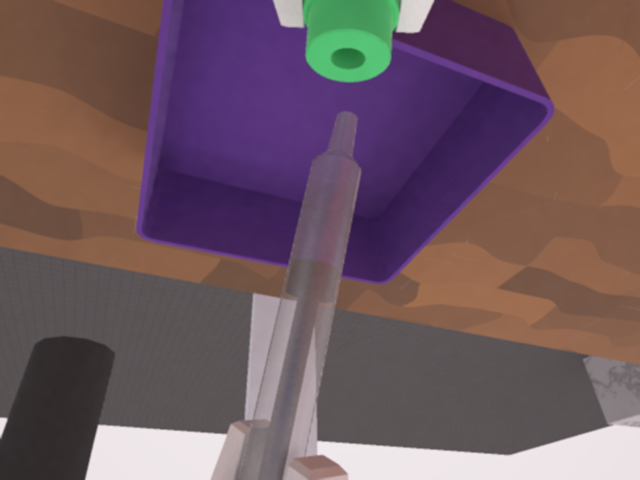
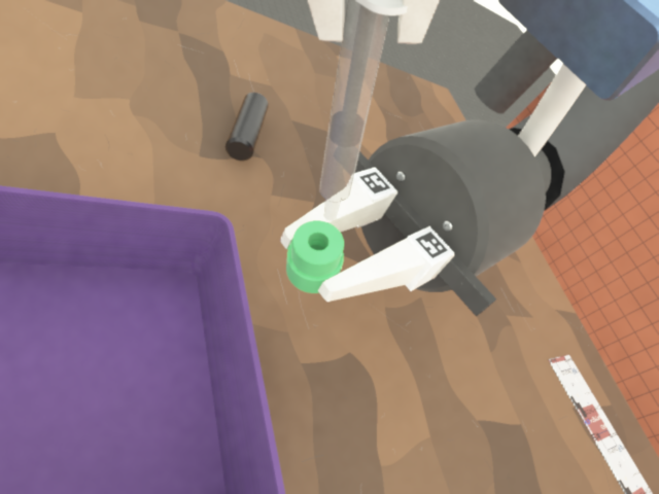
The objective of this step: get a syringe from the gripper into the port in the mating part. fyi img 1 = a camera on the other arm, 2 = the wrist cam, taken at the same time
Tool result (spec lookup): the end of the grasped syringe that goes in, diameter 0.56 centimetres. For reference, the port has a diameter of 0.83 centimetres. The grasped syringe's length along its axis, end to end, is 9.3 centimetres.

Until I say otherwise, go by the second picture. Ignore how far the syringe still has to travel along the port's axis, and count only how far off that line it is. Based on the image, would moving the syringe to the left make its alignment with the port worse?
No

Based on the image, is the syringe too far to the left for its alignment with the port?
No

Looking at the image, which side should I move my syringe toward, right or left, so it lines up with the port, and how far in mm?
Left, 2.3 mm

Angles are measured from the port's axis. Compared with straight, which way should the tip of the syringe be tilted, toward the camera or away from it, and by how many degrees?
Away from the camera, 9°

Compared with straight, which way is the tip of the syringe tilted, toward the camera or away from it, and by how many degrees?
Toward the camera, 9°

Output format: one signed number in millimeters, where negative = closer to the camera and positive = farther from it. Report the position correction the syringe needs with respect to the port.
-1.4
